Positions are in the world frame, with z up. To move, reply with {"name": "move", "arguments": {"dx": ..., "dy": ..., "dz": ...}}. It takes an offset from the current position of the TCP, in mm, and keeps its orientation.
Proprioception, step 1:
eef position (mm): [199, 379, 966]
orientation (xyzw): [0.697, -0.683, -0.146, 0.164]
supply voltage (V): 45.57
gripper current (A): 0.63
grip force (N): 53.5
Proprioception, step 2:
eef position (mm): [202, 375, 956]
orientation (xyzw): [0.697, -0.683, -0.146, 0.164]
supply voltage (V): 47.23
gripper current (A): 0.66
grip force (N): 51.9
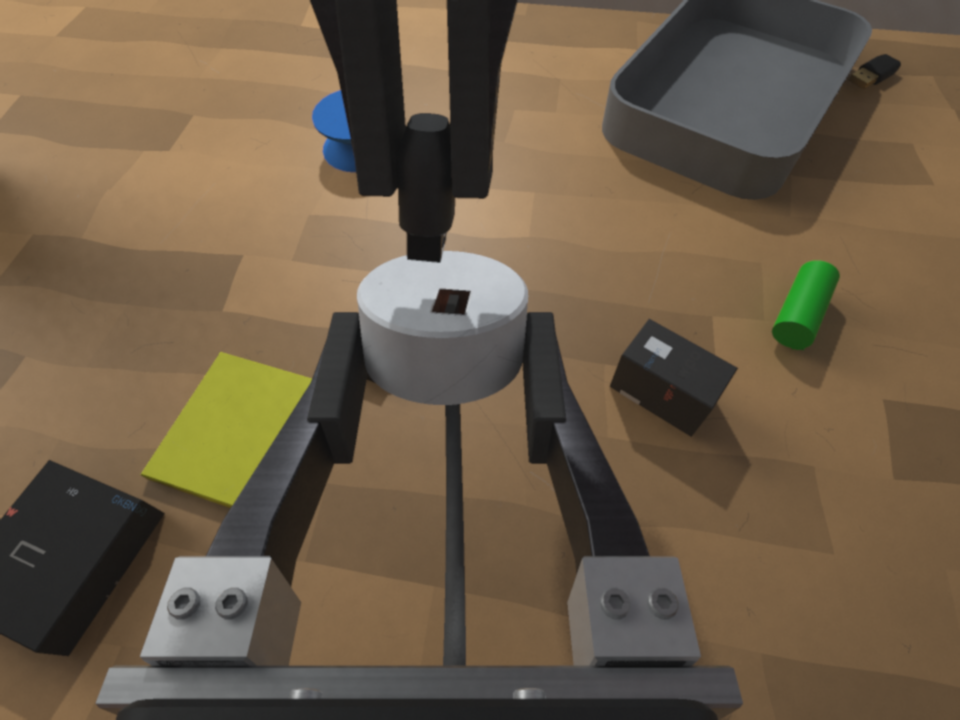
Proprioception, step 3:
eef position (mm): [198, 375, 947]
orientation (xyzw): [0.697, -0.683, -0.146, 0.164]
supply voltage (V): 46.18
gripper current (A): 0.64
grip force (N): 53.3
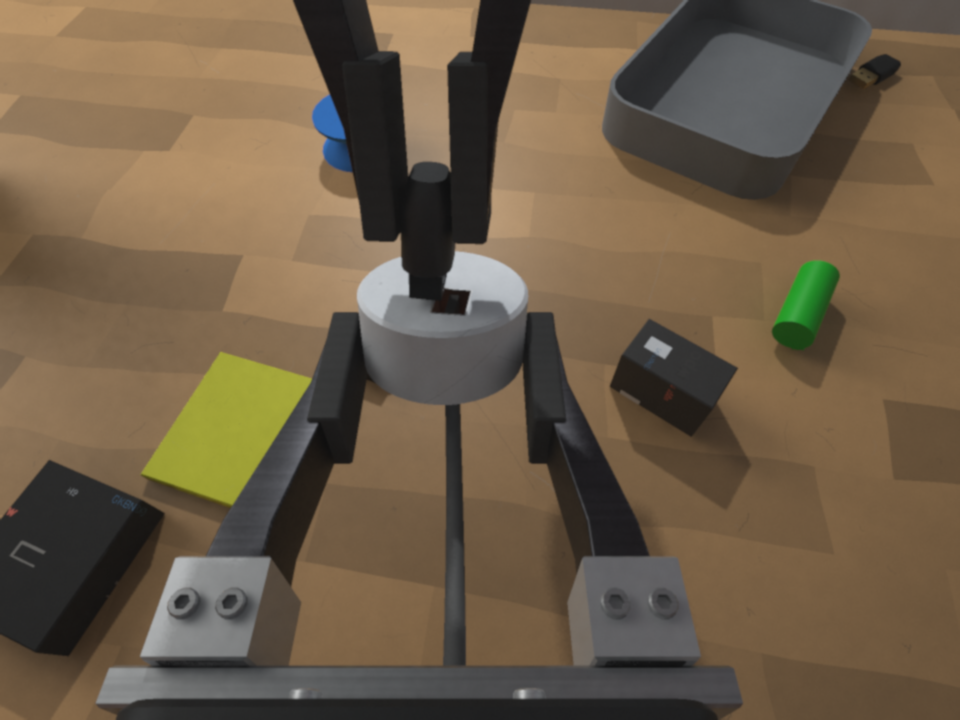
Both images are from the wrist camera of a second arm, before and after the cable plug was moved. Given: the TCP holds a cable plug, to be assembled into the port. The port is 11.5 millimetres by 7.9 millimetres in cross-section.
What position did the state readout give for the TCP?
[198, 375, 947]
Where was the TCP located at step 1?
[199, 379, 966]
